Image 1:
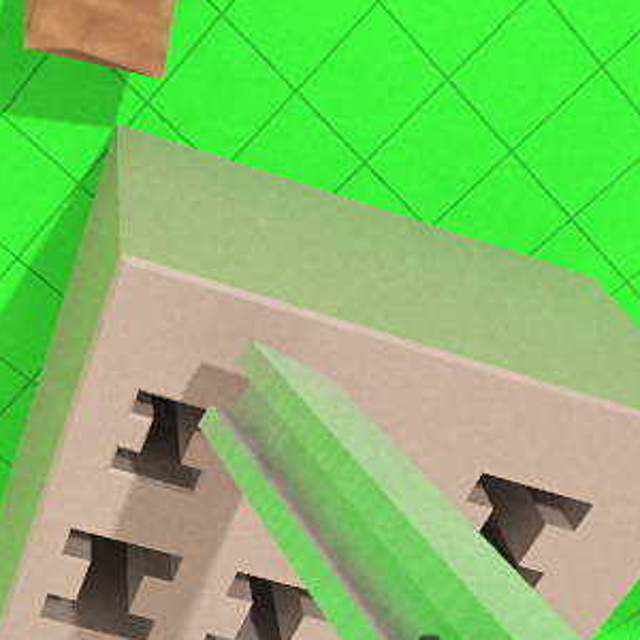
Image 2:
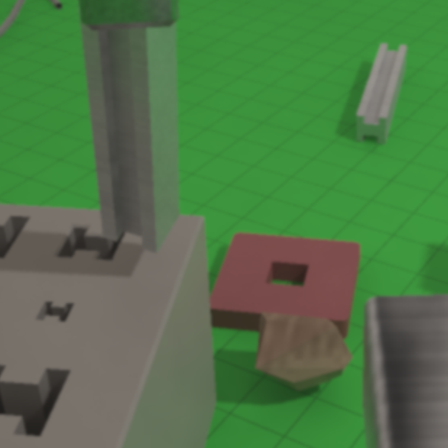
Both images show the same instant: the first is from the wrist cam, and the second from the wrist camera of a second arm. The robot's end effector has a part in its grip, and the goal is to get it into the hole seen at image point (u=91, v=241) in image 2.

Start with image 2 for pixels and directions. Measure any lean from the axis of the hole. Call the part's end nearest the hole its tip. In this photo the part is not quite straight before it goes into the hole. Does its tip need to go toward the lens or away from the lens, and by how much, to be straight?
Toward the lens, 13.2°
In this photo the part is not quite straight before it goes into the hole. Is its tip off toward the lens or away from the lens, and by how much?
Away from the lens, 13.2°
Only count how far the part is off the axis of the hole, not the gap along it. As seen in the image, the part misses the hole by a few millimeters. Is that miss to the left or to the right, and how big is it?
To the right, 11.1 mm
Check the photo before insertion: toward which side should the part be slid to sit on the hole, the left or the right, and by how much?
The left, 11.1 mm
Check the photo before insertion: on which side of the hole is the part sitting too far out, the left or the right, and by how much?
The right, 11.1 mm
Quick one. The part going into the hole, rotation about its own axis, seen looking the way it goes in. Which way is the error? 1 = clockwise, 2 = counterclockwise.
1
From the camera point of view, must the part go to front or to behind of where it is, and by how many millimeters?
To behind, 11.0 mm
